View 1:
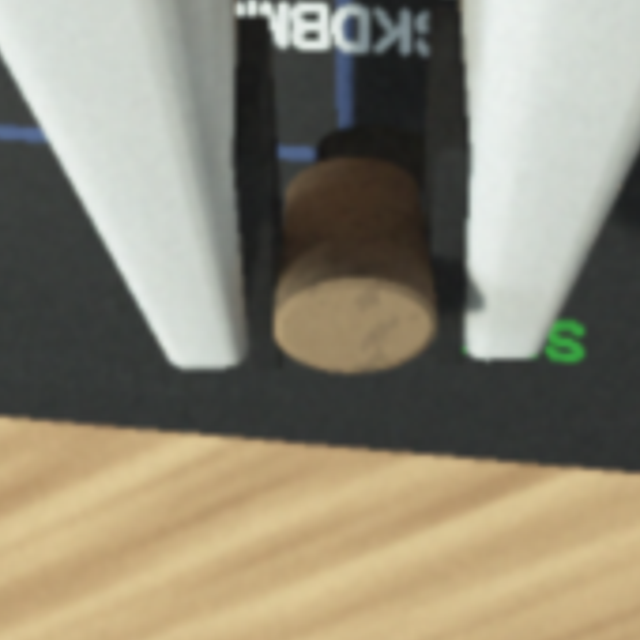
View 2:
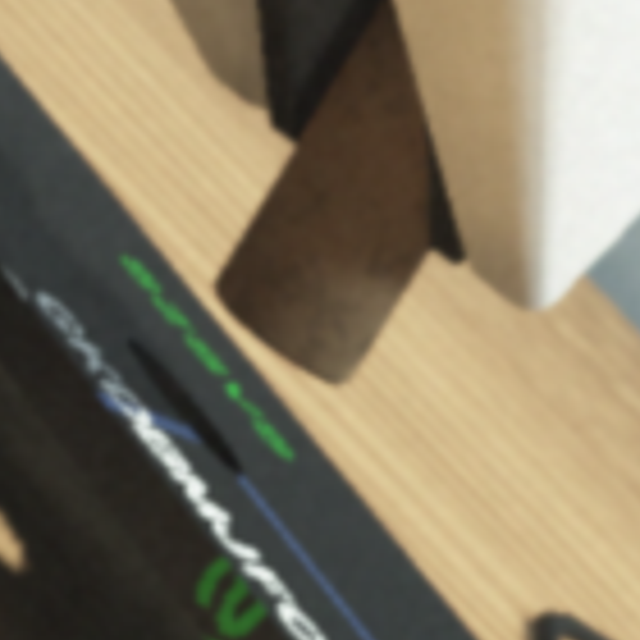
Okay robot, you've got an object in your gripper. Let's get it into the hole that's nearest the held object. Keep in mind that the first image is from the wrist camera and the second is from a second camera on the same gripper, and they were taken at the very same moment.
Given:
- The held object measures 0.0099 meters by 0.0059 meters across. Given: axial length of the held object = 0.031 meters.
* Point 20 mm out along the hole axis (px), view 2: (448, 151)
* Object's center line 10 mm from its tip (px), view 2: (371, 183)
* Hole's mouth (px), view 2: (185, 407)
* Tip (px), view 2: (277, 337)

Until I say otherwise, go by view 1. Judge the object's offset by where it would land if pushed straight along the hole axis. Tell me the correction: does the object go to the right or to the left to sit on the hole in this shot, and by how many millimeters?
To the right, 1.0 millimeters

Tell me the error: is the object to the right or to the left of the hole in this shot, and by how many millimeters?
To the left, 1.0 millimeters
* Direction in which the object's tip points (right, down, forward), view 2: [-0.52, 0.86, 0.04]

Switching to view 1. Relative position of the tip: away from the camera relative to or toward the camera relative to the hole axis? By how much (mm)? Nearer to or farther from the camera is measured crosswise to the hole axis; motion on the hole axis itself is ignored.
0.0 mm
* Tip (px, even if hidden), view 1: (353, 194)
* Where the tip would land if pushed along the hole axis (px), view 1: (367, 155)
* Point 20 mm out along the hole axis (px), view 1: (332, 294)

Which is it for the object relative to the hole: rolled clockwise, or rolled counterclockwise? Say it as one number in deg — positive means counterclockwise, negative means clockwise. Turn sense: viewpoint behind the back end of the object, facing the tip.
2

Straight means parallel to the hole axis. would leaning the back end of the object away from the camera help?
yes
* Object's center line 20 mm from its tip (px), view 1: (354, 274)
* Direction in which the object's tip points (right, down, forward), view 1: [-0.04, -0.15, 0.99]

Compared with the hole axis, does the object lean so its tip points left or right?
Left

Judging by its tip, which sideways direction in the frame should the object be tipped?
Right
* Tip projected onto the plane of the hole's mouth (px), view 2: (193, 419)
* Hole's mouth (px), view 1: (379, 160)
